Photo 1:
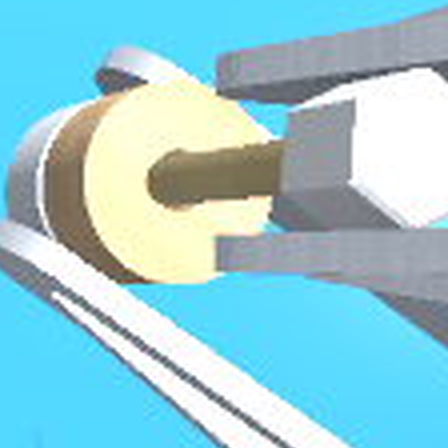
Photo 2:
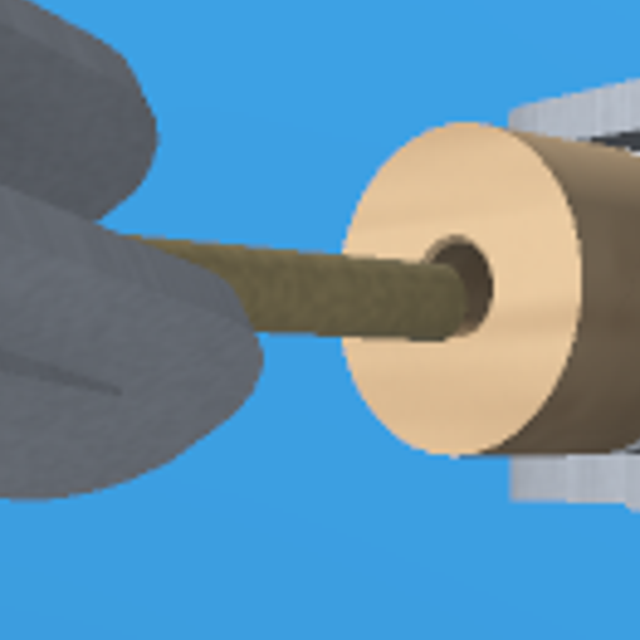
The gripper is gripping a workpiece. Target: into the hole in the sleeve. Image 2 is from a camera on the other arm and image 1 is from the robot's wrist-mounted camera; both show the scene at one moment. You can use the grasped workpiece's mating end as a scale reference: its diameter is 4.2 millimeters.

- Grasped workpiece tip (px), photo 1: [168, 181]
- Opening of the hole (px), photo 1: [180, 182]
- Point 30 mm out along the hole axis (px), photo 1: [346, 159]
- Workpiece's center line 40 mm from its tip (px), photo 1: [405, 151]
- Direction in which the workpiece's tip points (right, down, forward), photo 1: [-0.39, -0.01, 0.92]
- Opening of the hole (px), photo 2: [453, 289]
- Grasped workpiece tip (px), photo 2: [437, 303]
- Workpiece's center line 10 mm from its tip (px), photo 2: [301, 293]
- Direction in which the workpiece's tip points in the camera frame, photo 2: [0.67, -0.01, 0.74]
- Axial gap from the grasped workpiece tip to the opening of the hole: 0 mm
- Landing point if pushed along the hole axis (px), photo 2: [439, 303]
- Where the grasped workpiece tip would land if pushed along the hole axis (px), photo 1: [167, 181]
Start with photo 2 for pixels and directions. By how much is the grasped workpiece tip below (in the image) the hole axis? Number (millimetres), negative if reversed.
1
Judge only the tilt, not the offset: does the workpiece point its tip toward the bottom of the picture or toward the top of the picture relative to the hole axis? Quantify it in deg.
Up, 0.3°
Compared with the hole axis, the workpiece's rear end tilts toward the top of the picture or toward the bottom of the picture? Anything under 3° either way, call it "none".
none
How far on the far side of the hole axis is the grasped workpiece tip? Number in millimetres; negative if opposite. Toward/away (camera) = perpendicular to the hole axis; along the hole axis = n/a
1
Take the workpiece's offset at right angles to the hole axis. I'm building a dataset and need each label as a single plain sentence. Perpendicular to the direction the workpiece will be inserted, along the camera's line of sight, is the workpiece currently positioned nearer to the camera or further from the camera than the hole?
It is positioned further from the camera.
